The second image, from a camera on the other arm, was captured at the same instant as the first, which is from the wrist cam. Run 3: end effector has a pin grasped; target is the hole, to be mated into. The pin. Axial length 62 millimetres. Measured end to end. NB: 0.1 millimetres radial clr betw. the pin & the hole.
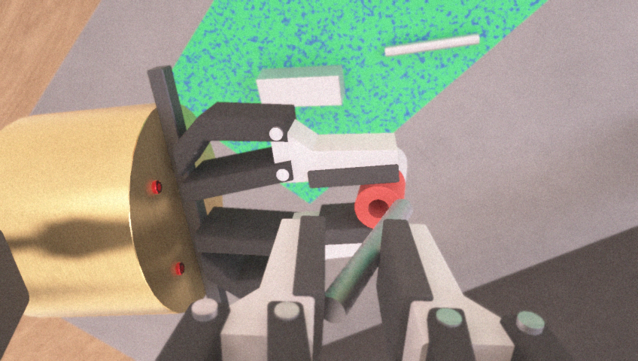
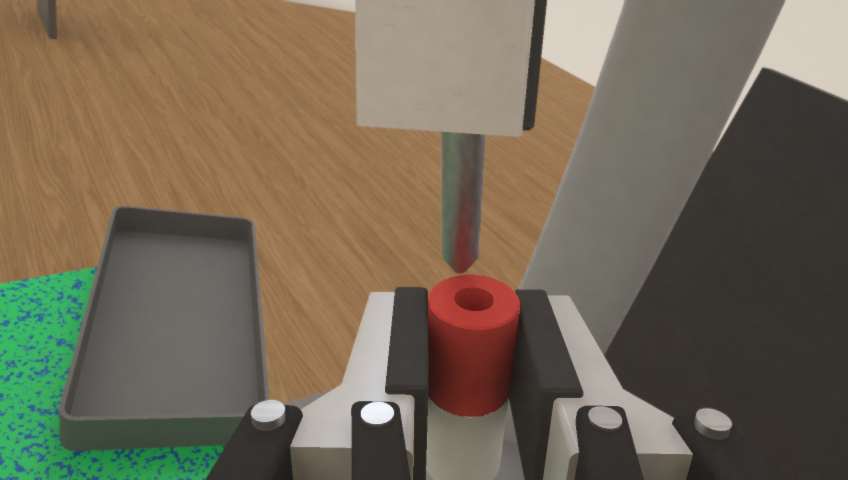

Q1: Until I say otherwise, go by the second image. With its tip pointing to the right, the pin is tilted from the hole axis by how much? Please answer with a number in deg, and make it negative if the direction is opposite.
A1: 1
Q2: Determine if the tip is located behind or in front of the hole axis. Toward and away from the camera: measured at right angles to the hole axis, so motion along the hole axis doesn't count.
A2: Behind
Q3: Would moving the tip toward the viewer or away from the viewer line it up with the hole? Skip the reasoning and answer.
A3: Toward
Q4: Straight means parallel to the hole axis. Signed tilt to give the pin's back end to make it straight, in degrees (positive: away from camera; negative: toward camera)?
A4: +14°
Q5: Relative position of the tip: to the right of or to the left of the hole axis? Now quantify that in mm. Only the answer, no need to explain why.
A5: 3.1 mm left
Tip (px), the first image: (405, 203)
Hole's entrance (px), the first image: (378, 208)
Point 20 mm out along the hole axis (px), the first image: (372, 238)
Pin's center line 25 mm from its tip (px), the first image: (382, 236)
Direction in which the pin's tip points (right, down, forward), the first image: [0.44, -0.36, 0.82]
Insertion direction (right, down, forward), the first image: [0.21, -0.40, 0.89]
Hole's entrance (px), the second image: (474, 298)
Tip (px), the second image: (459, 268)
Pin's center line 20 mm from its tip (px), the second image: (461, 191)
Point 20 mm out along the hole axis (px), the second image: (481, 203)
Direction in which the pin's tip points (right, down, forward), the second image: [0.03, 0.71, 0.70]
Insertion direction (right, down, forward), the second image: [-0.02, 0.86, 0.51]
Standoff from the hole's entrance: 0.5 mm
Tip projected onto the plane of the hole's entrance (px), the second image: (459, 270)
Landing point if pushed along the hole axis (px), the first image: (405, 202)
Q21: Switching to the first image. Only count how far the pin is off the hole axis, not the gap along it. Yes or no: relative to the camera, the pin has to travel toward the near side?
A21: No
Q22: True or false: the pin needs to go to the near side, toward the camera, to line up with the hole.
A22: False
